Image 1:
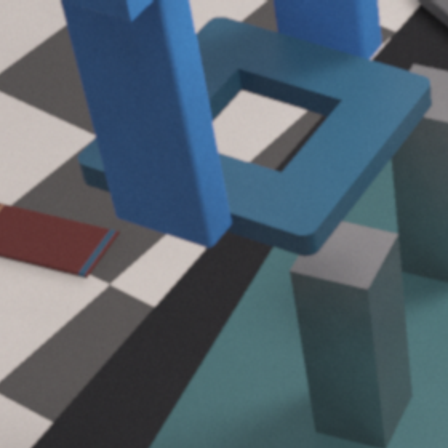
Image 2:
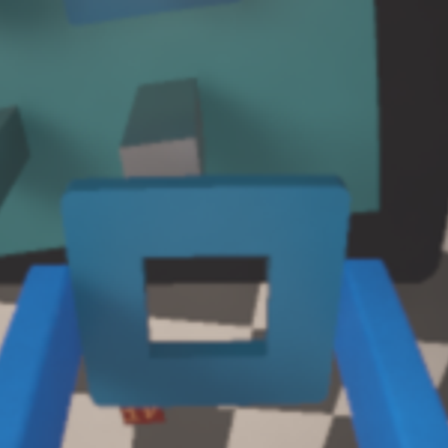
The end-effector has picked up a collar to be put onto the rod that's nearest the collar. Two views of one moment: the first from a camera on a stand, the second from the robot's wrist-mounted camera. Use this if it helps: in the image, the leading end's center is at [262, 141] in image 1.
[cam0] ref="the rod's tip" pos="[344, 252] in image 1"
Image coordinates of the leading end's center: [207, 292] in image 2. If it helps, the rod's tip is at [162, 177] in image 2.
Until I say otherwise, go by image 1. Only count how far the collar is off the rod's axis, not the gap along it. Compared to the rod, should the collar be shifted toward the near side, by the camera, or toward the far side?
Toward the far side, 3.1 mm.

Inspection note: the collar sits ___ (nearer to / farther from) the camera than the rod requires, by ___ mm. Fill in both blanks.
Nearer to, 3.1 mm

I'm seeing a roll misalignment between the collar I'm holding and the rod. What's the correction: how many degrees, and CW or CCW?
6° CCW

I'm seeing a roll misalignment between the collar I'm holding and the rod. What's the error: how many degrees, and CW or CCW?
6° CW

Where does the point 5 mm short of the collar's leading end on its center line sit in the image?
[259, 122]

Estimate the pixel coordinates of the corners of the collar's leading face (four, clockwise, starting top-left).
[219, 36], [436, 101], [312, 260], [78, 183]

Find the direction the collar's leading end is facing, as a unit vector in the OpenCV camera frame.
[-0.04, 0.66, 0.75]

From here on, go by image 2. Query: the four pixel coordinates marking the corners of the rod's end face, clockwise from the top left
[119, 148], [195, 138], [204, 206], [132, 215]

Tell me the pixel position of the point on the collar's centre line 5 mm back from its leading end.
[207, 306]

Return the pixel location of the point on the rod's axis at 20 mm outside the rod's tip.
[158, 214]

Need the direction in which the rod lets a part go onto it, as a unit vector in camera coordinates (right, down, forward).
[-0.02, -0.56, 0.83]

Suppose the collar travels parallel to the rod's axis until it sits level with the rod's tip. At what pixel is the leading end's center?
[205, 211]

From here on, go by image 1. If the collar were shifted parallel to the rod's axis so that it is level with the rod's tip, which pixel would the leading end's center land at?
[283, 269]
